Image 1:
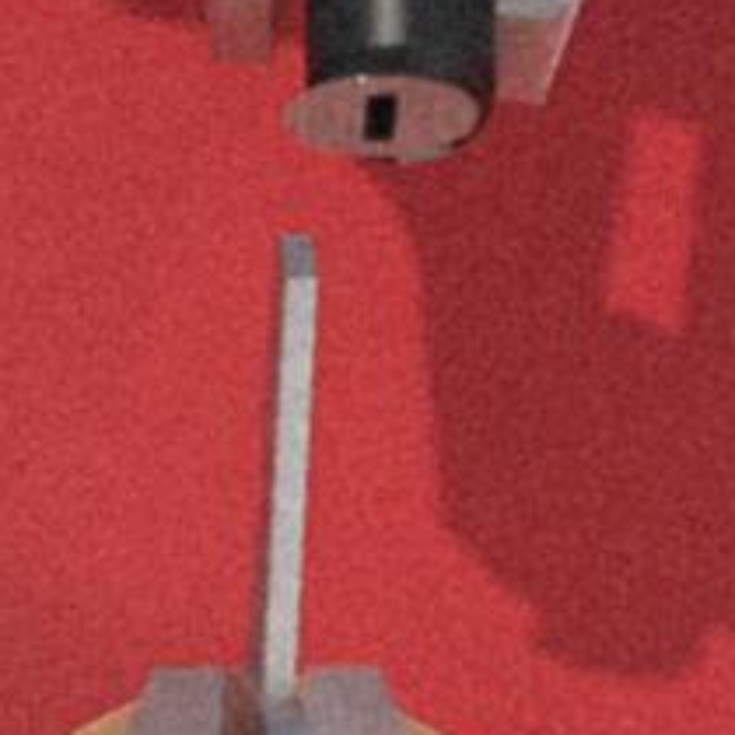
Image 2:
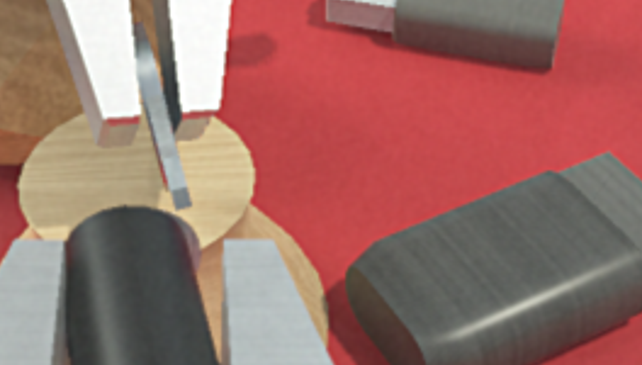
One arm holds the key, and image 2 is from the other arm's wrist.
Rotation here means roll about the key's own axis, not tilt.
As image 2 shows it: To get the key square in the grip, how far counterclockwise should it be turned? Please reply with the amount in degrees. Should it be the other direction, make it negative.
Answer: -11

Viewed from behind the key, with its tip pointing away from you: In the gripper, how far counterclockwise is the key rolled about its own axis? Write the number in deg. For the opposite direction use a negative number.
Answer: -11

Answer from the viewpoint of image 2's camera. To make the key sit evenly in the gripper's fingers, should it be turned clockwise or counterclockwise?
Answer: clockwise

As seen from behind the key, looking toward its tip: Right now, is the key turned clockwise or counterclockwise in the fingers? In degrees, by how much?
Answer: clockwise, 11°
